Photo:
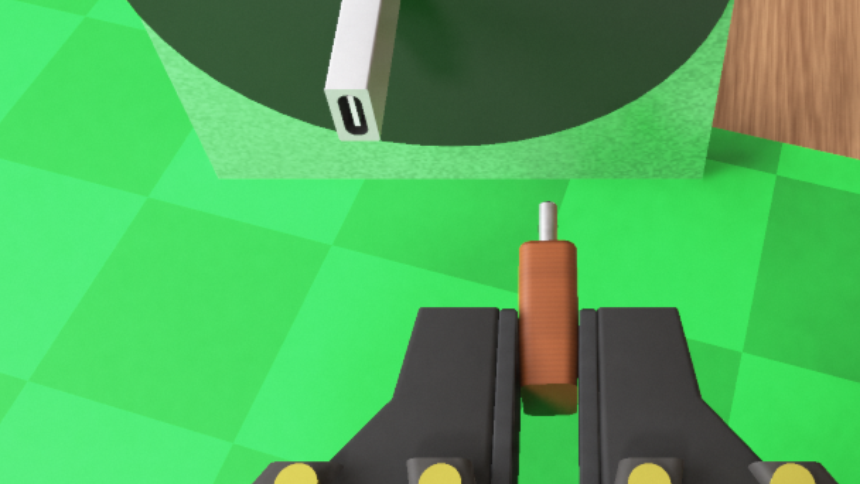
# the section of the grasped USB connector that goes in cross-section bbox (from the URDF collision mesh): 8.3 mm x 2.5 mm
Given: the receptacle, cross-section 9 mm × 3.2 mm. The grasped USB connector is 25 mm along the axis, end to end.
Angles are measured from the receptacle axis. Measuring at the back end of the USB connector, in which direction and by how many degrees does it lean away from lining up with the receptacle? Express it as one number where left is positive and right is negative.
-2°
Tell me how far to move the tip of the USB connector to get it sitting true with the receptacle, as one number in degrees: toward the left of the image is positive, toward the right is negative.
-2°
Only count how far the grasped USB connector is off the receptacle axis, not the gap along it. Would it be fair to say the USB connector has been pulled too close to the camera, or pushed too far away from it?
pushed
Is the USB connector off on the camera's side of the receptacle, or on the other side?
the other side
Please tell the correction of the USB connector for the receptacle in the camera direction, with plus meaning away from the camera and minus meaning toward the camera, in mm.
-3.0 mm
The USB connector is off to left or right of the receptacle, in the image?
Right
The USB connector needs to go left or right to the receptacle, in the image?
Left
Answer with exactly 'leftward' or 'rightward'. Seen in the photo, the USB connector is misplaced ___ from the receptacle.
rightward
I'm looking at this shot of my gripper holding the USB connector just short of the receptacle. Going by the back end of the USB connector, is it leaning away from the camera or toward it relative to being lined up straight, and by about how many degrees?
Away from the camera, 6°
